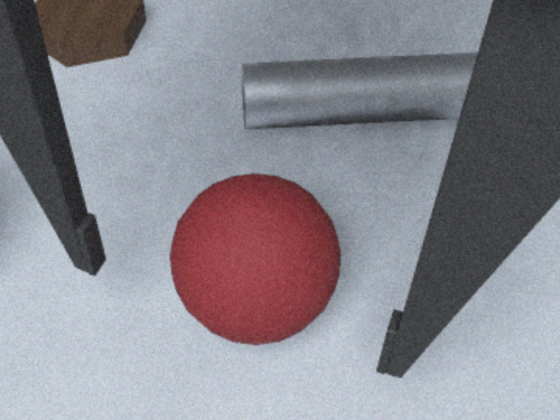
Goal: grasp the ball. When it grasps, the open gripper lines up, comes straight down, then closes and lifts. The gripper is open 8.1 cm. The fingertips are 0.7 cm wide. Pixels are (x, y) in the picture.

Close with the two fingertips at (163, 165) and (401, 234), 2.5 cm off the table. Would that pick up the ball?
No
